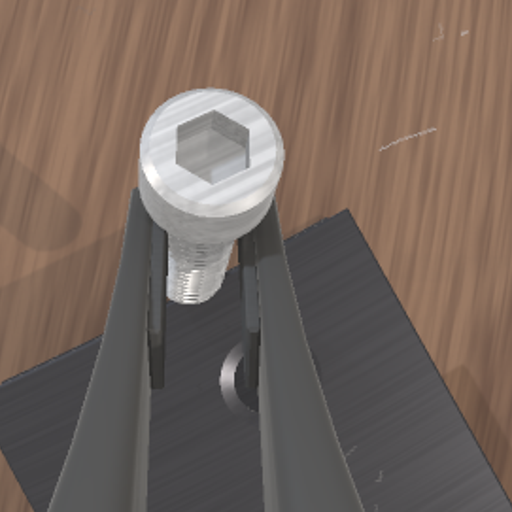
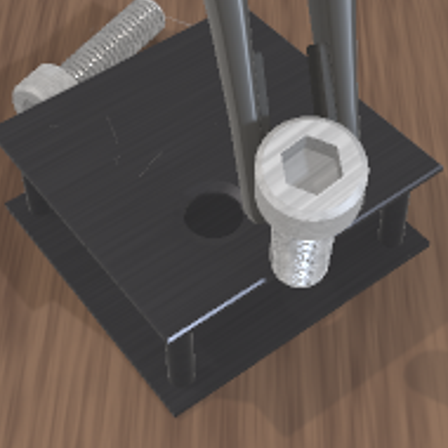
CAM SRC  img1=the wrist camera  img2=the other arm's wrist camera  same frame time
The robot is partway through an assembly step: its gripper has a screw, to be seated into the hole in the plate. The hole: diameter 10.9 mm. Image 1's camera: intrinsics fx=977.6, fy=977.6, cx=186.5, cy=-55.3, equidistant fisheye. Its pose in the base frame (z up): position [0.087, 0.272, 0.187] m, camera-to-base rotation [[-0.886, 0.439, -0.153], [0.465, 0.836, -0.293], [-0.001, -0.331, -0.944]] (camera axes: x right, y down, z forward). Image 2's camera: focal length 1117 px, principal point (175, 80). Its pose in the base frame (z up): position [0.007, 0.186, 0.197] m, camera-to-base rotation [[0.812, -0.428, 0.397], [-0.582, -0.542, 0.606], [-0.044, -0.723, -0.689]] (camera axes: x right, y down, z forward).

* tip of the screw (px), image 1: (188, 273)
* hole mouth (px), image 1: (271, 380)
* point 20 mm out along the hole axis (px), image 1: (284, 396)
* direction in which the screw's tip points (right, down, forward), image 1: [-0.06, 0.62, 0.78]
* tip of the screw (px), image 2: (299, 260)
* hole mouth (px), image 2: (213, 211)
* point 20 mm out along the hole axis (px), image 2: (211, 135)
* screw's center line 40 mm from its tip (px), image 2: (311, 169)
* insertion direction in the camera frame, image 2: [0.04, 0.72, 0.69]
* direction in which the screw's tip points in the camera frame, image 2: [0.06, 0.46, 0.89]
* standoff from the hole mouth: 4 mm
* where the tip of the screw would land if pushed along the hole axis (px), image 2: (298, 274)
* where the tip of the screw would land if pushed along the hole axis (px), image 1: (188, 273)
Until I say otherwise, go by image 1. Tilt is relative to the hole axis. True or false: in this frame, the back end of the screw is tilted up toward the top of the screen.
True
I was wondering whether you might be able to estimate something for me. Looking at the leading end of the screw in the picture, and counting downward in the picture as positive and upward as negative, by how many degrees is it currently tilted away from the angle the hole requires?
+19°
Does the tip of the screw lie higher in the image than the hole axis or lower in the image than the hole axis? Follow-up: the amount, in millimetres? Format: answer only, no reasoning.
higher, 16 mm
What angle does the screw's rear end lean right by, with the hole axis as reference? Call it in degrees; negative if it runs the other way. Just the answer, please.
+3
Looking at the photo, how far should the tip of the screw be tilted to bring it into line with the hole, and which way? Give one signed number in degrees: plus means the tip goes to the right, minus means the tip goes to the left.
3°
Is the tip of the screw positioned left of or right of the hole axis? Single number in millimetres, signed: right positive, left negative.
-12
